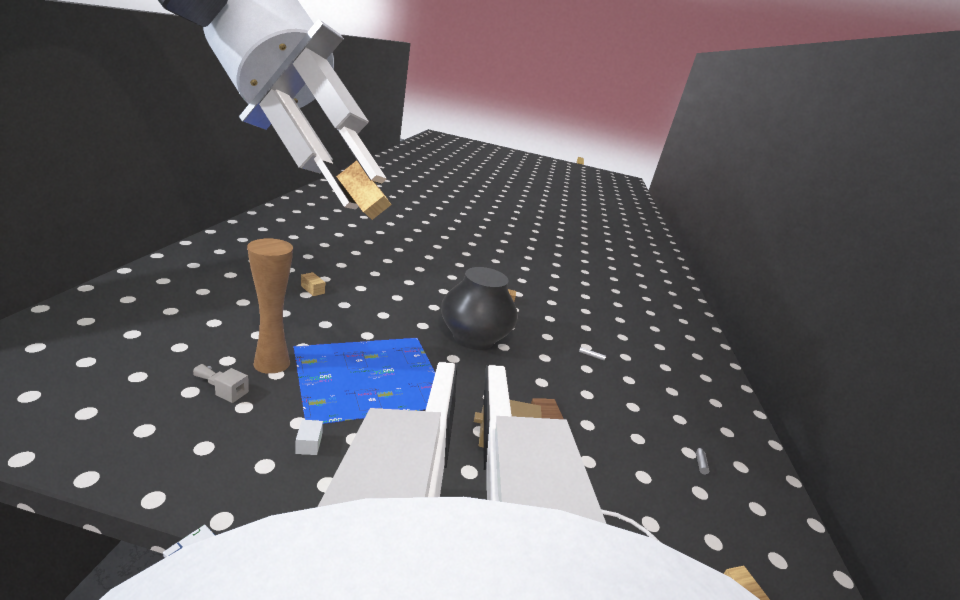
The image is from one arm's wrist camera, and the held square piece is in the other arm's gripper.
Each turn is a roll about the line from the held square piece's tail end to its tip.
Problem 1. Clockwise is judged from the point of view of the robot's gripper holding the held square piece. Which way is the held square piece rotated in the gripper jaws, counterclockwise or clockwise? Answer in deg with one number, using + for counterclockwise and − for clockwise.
19
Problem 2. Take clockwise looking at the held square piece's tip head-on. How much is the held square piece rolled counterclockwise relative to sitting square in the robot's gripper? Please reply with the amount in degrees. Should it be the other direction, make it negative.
-19
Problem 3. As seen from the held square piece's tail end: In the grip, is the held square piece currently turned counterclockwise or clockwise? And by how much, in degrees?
19° counterclockwise
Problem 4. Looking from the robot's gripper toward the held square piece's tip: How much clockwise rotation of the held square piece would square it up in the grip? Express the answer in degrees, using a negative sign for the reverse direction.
19
